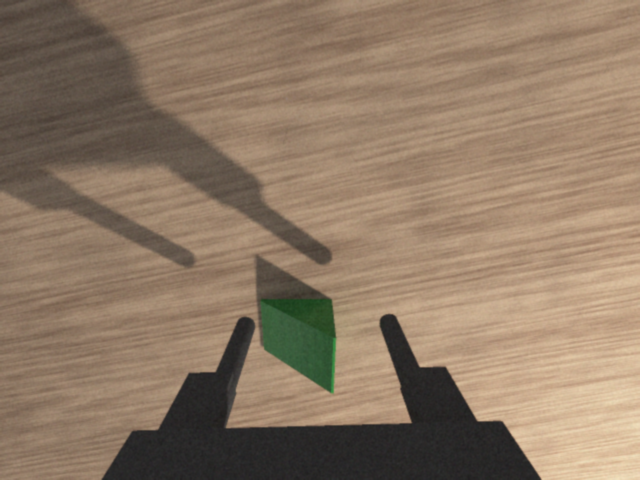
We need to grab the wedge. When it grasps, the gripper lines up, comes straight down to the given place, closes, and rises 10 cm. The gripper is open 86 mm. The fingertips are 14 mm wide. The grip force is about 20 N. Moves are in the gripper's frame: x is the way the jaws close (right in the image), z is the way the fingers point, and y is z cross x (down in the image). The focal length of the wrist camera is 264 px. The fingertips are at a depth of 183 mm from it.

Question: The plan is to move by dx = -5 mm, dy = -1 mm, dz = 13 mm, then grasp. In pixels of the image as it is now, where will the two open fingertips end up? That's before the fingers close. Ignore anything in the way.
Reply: (251, 313) and (368, 310)

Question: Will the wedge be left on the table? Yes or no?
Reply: Yes
